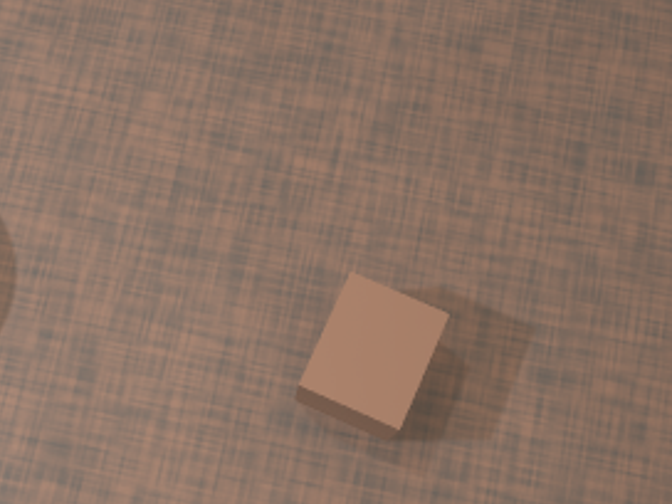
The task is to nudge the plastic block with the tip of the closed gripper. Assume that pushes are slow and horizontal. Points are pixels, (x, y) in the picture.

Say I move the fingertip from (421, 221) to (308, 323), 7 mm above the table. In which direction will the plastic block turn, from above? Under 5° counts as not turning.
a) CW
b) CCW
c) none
b
